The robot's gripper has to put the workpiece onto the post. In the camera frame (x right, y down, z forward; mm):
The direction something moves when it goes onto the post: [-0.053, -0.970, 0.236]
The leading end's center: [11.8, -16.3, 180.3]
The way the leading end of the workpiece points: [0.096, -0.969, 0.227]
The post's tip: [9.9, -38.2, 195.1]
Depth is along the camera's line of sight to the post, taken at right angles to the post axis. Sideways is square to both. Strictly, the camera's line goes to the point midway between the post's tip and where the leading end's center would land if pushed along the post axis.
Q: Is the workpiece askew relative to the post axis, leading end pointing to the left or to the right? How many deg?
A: 9 degrees right

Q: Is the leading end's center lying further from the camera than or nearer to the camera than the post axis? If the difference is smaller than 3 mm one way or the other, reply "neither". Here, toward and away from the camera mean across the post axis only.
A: Nearer

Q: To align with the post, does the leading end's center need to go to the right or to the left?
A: Left
